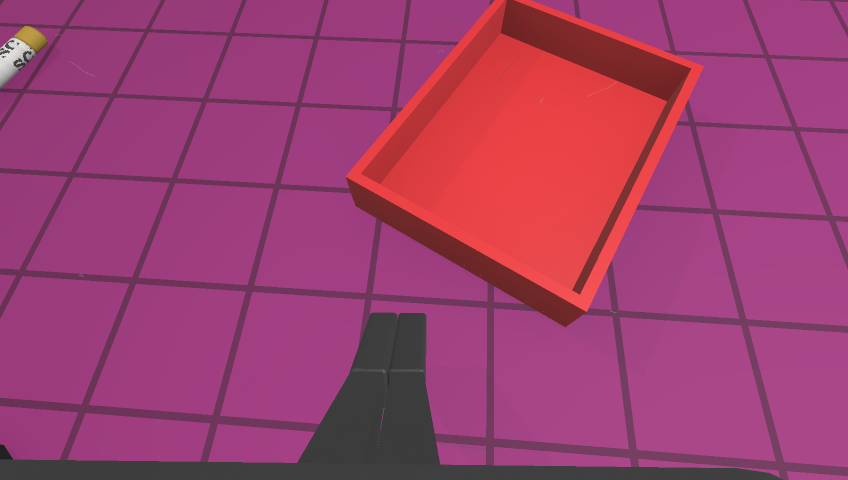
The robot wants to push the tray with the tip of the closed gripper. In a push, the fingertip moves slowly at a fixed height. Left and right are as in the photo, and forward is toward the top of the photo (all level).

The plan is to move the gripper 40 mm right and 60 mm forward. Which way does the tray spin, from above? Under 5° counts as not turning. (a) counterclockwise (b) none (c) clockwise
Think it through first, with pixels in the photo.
The push goes from (398, 327) to (506, 171).
In the photo, it goes mostly up.
The center of mass is at (527, 142). Projected to the push's height, it's at (532, 128).
The push's line passes through the center of mass.
Pushing up, through the center of mass, slides it with almost no turn.
Answer: b
